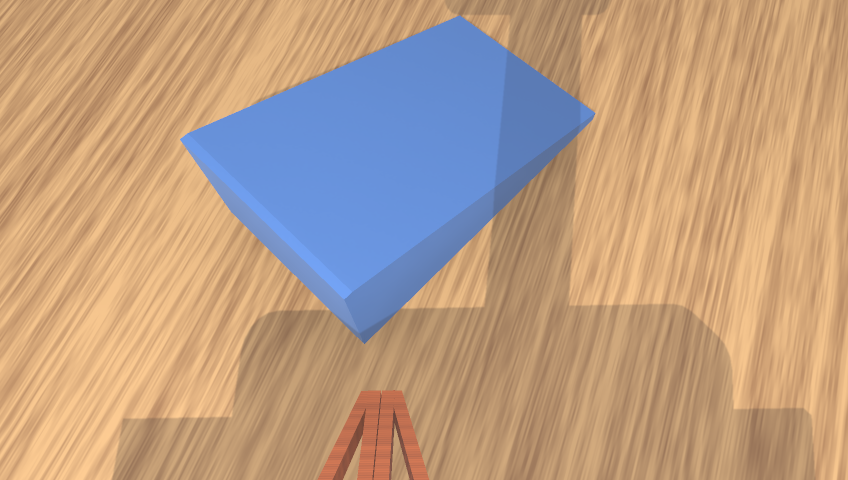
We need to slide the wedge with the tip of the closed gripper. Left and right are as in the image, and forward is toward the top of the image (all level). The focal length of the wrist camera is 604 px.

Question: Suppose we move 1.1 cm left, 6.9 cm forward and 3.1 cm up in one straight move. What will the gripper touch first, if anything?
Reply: The wedge

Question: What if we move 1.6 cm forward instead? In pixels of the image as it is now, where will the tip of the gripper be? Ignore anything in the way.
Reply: (384, 318)
